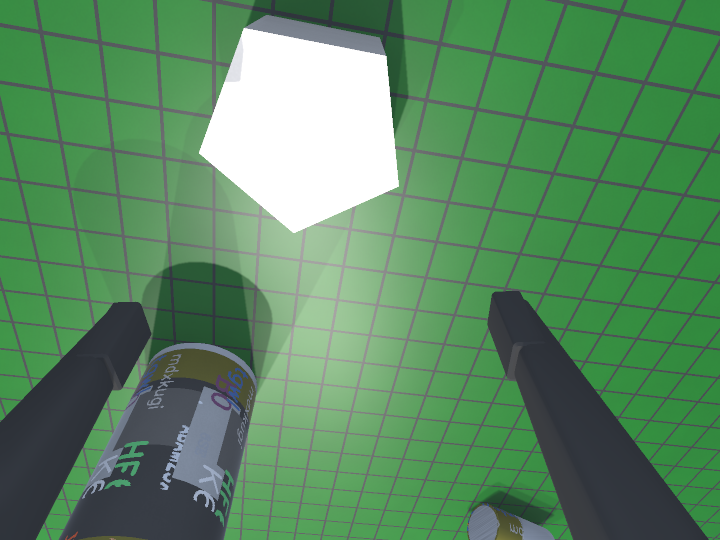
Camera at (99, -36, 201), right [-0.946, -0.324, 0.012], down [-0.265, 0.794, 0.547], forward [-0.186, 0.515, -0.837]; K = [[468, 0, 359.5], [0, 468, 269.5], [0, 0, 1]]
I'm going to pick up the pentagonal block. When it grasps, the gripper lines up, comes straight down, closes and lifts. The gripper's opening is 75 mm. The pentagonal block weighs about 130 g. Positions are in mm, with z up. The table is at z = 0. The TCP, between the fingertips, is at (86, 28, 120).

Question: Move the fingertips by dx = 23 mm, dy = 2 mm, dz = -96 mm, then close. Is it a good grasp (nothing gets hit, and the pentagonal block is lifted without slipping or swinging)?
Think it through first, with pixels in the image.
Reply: Open fingertips: (177, 149) and (372, 143)
Their height above the table: 24 mm
Way in: a finger hits the pentagonal block at (390, 149).
Answer: No

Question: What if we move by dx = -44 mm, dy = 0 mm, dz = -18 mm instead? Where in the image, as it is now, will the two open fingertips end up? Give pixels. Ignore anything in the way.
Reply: (340, 317) and (620, 309)

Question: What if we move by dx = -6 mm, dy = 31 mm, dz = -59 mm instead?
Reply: (215, 283) and (422, 277)
